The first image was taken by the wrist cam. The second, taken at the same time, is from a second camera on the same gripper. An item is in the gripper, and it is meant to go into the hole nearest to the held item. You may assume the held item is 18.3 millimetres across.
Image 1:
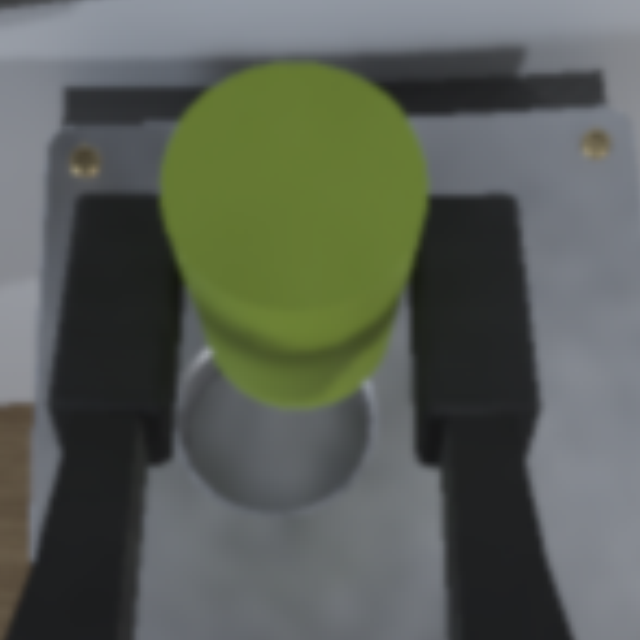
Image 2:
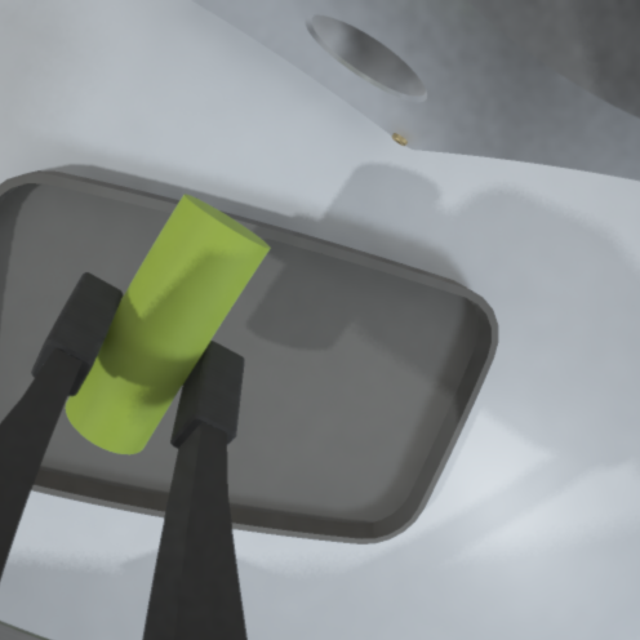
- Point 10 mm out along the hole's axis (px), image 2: (333, 104)
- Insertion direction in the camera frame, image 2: [0.56, -0.80, -0.21]
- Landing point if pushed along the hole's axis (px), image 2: (342, 52)
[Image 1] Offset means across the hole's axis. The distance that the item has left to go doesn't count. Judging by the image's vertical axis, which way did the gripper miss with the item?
Up
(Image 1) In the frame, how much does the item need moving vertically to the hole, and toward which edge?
5.3 mm, toward the bottom edge
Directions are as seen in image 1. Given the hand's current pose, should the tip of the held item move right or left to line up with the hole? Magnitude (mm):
Left, 3.1 mm
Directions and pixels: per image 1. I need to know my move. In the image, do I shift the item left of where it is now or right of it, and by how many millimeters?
Left of it, 3.1 mm
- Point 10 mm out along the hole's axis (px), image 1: (272, 409)
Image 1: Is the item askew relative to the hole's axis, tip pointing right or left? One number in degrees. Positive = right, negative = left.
0
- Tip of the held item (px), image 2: (227, 220)
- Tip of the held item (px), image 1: (298, 320)
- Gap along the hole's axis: 37.0 mm
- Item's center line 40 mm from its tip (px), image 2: (121, 396)
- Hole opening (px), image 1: (274, 420)
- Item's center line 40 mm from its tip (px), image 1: (295, 211)
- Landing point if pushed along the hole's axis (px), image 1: (300, 379)
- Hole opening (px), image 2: (365, 59)
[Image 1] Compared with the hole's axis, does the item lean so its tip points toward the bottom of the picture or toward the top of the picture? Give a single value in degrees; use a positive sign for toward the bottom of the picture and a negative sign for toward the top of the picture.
0
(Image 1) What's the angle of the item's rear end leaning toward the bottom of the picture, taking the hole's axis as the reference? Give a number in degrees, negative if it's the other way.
0
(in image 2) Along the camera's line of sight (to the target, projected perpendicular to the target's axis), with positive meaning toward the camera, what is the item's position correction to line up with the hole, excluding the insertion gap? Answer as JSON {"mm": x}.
{"mm": 4.7}
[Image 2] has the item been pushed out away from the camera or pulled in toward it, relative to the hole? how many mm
pushed out away from the camera, 4.7 mm
